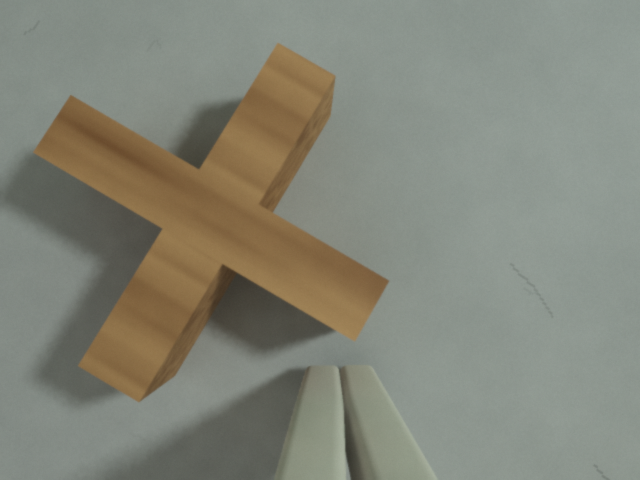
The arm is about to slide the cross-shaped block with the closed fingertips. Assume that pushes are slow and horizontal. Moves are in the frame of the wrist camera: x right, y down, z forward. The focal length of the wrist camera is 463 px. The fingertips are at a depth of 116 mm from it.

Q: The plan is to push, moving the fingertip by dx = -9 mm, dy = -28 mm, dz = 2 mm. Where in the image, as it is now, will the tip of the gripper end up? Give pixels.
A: (305, 279)

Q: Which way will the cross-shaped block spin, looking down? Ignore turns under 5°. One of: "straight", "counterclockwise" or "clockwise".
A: counterclockwise
